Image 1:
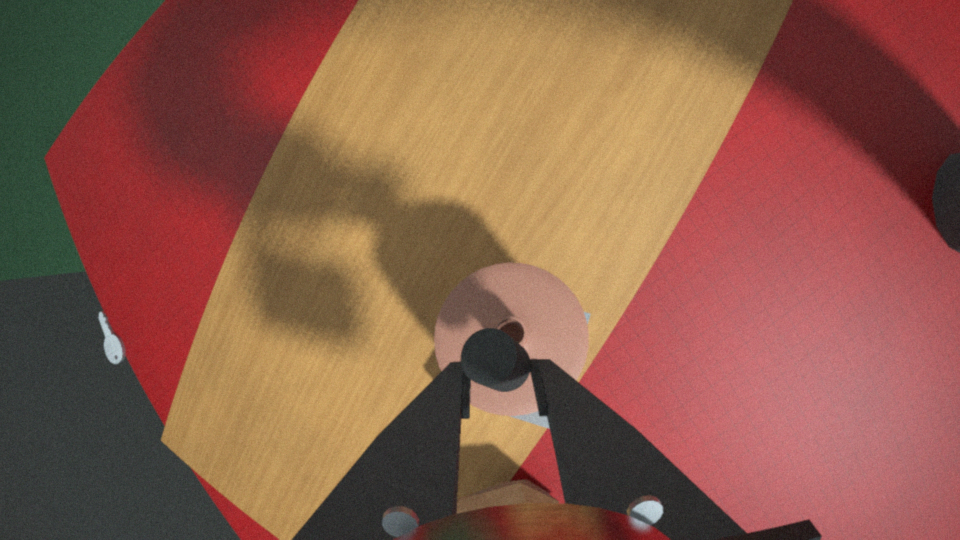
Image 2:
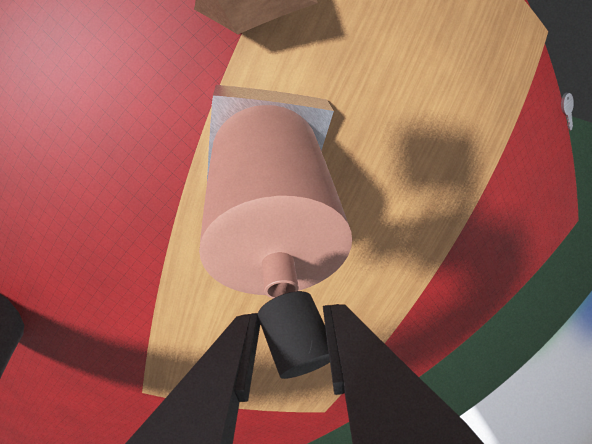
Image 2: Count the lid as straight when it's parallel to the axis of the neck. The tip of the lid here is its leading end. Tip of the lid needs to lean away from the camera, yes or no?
Yes
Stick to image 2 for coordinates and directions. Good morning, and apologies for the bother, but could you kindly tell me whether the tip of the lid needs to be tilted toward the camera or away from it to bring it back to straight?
Away
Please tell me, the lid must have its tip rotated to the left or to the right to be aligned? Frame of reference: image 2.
To the right.
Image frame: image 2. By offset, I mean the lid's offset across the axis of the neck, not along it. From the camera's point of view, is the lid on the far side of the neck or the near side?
The near side
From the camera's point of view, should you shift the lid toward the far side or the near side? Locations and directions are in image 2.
The far side
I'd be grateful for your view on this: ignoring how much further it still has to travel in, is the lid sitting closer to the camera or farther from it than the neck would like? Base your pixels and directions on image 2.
closer
